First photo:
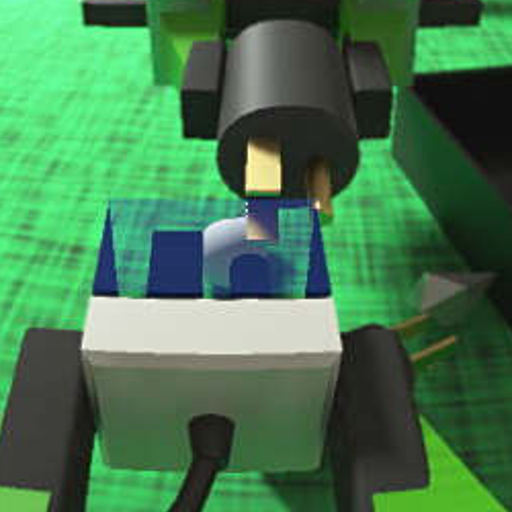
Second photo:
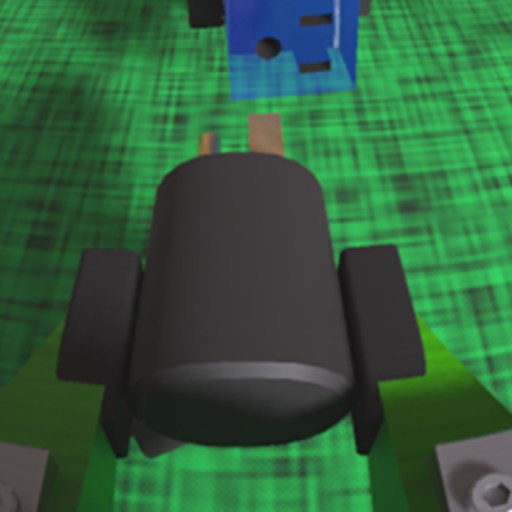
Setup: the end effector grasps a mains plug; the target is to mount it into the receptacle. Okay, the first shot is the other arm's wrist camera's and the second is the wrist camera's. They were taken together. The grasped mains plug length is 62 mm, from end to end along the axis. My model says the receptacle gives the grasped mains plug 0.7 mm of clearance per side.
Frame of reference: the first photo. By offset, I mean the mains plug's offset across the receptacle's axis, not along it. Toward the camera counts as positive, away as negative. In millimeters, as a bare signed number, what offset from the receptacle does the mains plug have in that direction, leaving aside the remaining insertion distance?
-9.9
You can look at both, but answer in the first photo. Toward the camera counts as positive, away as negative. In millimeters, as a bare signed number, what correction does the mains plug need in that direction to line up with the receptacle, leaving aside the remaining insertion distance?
9.9
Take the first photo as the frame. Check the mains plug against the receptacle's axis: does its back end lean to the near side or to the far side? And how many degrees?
1° to the far side
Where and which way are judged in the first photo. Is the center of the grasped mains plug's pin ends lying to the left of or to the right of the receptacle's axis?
right
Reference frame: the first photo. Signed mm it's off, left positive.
-13.9 mm
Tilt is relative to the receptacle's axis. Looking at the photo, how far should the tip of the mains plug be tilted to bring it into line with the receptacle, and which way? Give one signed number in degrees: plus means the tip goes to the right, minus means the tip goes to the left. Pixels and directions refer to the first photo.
4°
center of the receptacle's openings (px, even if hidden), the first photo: (211, 266)
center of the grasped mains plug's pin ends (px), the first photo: (290, 219)
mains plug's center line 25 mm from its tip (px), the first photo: (287, 145)
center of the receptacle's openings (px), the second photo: (293, 46)
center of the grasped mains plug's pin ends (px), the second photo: (238, 139)
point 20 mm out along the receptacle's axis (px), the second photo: (308, 95)
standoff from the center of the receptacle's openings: 21.7 mm
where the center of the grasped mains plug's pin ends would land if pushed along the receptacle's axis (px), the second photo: (232, 82)
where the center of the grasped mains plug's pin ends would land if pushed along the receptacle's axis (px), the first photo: (300, 302)
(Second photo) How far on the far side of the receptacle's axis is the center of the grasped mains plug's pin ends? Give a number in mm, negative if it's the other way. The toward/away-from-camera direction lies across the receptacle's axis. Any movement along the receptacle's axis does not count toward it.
6.6
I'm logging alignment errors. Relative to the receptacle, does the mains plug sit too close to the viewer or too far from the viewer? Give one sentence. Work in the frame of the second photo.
It sits too far from the viewer.
